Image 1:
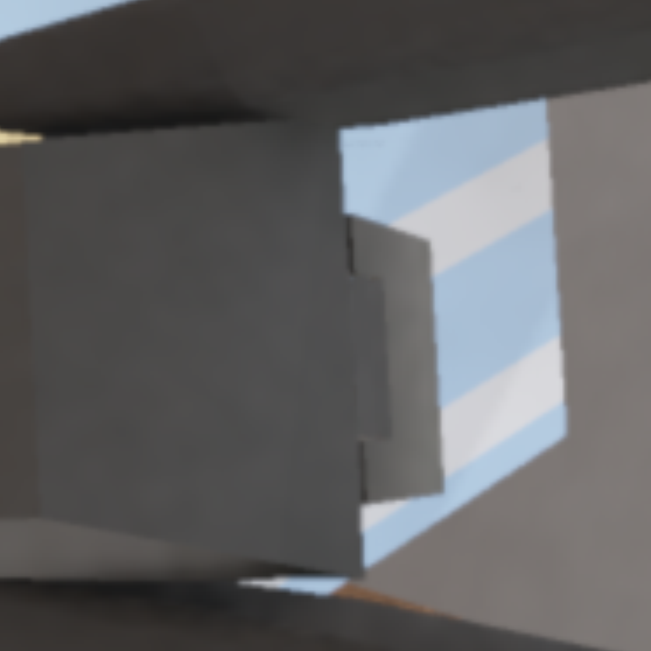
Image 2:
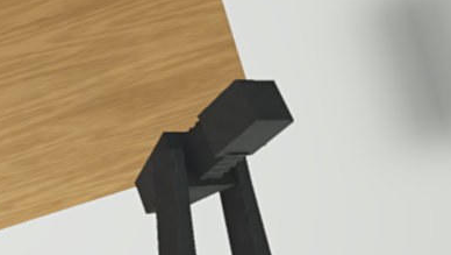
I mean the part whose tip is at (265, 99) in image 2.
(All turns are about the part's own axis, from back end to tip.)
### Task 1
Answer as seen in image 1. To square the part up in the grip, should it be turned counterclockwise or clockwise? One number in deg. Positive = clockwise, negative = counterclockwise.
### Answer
5

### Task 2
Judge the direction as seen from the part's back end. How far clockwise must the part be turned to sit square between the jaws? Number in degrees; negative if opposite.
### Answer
5

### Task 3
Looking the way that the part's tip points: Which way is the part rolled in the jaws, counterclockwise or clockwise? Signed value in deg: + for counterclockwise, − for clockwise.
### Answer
5

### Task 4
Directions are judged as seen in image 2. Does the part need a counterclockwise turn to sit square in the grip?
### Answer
yes
